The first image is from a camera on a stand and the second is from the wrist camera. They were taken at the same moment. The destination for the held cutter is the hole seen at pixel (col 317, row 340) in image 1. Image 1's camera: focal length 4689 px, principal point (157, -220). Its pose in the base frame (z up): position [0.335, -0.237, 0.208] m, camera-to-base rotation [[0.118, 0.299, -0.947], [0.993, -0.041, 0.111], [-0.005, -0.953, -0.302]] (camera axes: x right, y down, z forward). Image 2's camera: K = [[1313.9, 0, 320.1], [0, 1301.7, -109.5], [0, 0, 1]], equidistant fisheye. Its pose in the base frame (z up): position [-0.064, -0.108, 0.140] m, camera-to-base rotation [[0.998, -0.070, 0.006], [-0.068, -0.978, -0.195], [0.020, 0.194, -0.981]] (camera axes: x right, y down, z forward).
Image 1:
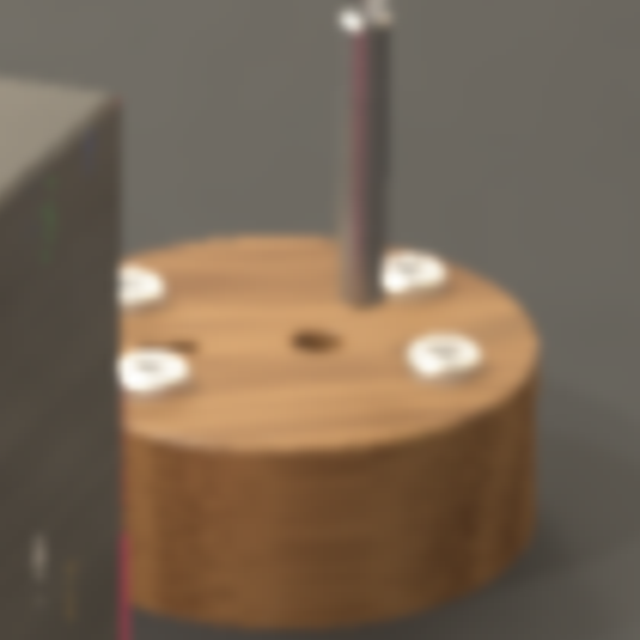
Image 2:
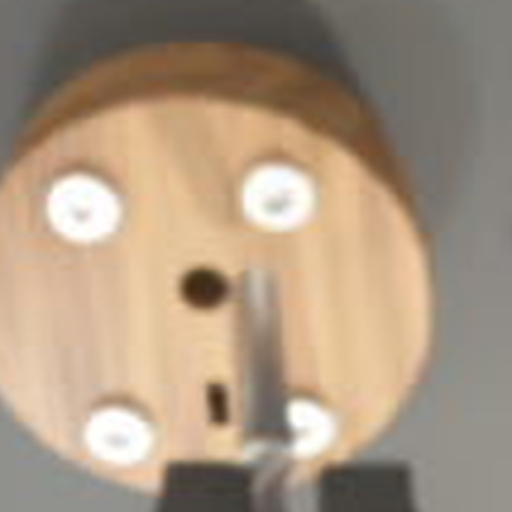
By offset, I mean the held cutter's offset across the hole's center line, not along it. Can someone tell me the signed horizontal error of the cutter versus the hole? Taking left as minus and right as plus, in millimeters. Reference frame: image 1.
+4 mm
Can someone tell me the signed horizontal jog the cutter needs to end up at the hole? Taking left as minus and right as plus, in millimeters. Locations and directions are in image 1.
-4 mm
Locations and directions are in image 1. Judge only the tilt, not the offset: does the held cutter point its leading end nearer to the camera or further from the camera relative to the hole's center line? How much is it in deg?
4° further
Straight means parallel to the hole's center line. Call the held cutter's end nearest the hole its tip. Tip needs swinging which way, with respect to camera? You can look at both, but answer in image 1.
Toward the camera.
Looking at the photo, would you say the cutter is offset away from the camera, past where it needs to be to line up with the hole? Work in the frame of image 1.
No
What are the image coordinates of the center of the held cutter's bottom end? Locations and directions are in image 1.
(362, 301)
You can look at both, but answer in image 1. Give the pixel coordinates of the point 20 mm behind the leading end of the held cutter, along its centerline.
(364, 111)
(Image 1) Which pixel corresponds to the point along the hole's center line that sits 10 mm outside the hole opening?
(318, 245)
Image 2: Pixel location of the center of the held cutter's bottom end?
(253, 286)
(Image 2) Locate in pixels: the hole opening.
(204, 289)
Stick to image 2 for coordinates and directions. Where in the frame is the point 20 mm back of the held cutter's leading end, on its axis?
(262, 397)
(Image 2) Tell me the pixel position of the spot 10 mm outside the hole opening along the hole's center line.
(197, 337)
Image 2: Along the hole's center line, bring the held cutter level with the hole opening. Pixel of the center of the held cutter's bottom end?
(255, 257)
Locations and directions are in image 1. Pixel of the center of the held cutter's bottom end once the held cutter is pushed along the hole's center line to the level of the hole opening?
(362, 362)
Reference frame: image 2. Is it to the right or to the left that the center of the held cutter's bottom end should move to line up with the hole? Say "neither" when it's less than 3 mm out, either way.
Left
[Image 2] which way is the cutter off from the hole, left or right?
right
